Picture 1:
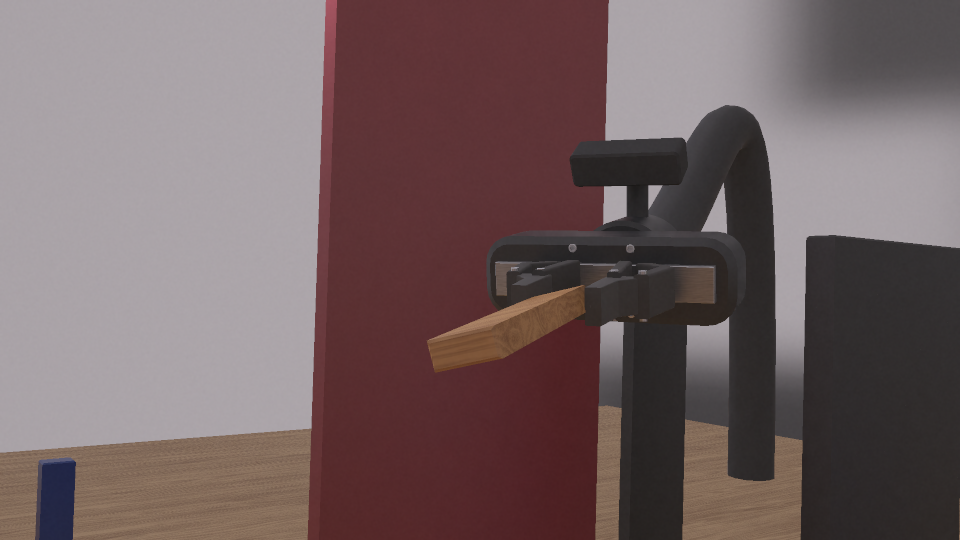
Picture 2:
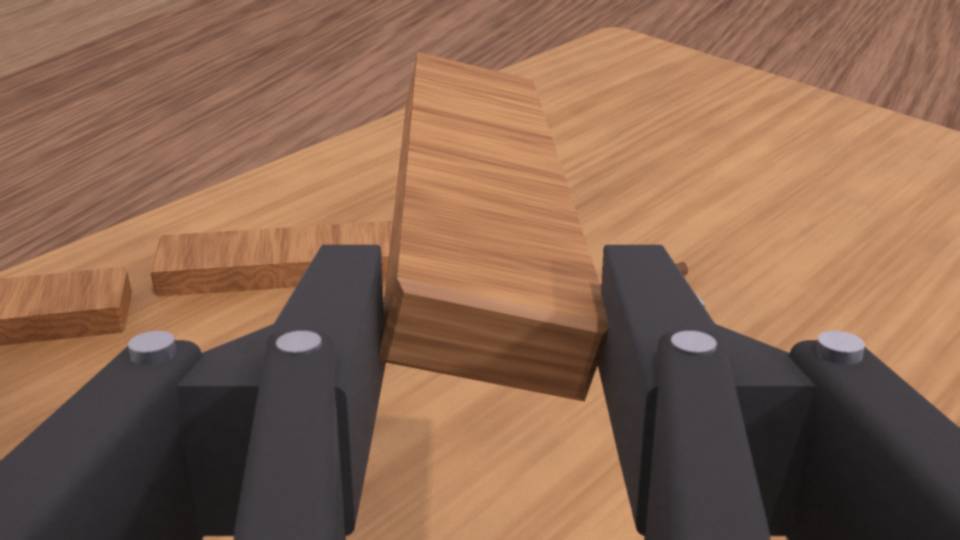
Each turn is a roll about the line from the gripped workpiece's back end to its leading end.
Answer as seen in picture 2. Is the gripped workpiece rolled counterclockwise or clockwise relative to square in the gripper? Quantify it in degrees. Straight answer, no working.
14.4 degrees clockwise
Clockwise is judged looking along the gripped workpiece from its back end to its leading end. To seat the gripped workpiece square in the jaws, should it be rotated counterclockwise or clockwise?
Counterclockwise
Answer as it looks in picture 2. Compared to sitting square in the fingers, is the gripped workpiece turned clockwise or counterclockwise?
Clockwise
